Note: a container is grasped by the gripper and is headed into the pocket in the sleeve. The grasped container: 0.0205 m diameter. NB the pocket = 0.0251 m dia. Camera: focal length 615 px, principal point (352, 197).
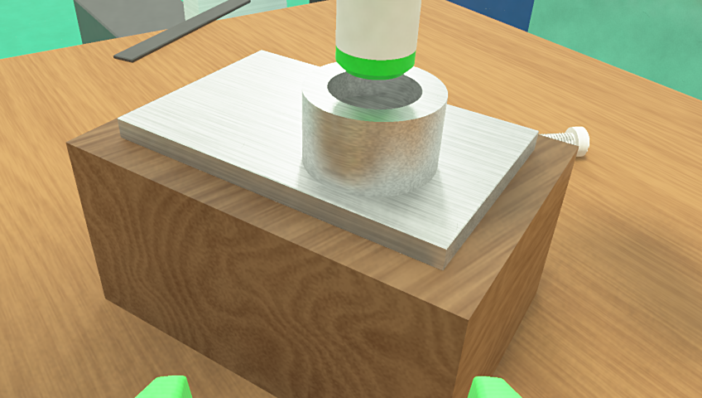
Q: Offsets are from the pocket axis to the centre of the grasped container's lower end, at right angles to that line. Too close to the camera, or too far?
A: Too far.

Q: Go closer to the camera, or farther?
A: Closer.

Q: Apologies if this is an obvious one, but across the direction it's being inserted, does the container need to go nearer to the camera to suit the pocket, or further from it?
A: nearer
